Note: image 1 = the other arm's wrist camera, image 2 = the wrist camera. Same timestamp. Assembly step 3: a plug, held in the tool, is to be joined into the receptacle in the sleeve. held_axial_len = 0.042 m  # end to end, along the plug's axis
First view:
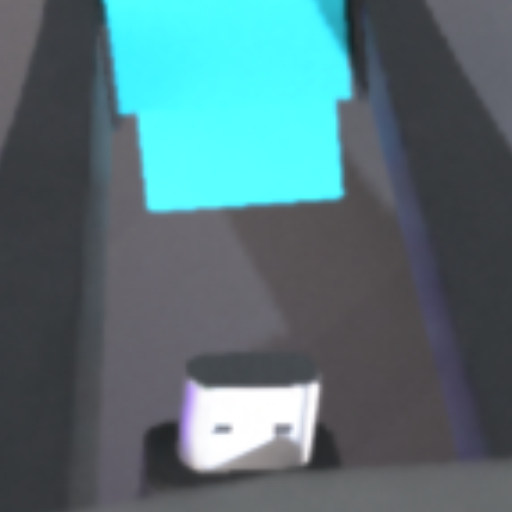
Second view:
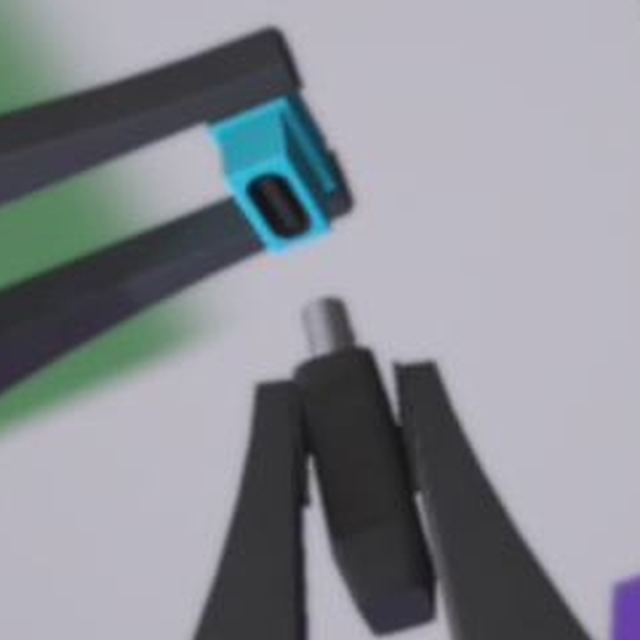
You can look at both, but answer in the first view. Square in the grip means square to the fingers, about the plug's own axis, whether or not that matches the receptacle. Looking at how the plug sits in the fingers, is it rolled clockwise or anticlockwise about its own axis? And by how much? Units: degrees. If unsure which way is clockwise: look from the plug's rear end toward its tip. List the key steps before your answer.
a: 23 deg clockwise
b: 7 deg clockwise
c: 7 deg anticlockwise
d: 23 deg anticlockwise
Across its tip, its midline runs from (185, 370) to (319, 368)
Square in the fingers, that would run from (187, 376) to (317, 363)
So it's rolled about 7° anticlockwise
Final answer: c
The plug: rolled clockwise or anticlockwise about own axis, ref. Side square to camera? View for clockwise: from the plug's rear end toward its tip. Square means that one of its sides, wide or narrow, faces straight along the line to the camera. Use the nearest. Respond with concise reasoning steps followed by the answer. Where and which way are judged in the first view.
Across its tip, its midline runs from (185, 370) to (319, 368)
Square to the camera, that would run from (185, 361) to (320, 377)
So it's rolled about 12° clockwise
Final answer: clockwise
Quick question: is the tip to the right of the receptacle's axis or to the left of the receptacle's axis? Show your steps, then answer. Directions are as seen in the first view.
Tip at (253, 369), receptacle at (246, 178)
Gap along the axis ≈ 24.6 mm
Pushed straight in, it lands at (232, 157)
Its miss has a component of 12.6 px to the left
Scale that way ≈ 10.19 px/mm
Offset = 12.6 / 10.19 = 1.2 mm
Final answer: left
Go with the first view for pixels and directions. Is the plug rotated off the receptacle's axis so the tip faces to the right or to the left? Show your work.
Tip at (253, 369)
10 mm back along its center line: (243, 450)
If it were straight, that would be at (260, 450)
The difference has a component of 17.0 px to the left
At about 9.49 px/mm, that's 17.0 / 9.49 = 1.8 mm
Its rear end leans asin(1.8 / 10) = 10° that way, so its tip points to the right
Final answer: right
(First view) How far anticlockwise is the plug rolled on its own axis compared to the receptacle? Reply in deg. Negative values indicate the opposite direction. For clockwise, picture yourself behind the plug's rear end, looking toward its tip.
-9
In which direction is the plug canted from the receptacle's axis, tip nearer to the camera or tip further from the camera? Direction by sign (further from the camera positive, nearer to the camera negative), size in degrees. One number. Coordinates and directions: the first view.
-1
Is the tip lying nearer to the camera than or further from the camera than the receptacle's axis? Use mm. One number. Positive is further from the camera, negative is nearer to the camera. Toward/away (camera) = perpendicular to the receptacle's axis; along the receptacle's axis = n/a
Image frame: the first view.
4.4
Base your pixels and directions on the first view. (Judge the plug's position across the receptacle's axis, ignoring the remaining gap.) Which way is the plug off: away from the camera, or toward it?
away
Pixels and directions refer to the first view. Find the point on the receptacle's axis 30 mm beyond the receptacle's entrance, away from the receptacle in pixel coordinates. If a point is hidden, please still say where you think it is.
(271, 440)
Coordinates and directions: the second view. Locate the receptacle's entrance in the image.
(279, 206)
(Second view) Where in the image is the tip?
(329, 323)
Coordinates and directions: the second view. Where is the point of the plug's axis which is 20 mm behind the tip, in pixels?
(359, 451)
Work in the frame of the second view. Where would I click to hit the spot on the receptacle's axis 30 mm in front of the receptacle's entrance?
(300, 356)
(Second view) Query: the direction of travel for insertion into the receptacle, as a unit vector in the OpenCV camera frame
[-0.16, -0.72, 0.68]
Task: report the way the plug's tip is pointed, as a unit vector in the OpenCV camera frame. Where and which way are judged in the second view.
[-0.22, -0.81, 0.54]
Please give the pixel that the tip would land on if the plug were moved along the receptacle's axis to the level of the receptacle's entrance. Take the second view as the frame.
(309, 203)
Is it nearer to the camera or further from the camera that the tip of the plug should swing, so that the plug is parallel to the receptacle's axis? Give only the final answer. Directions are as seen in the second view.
further
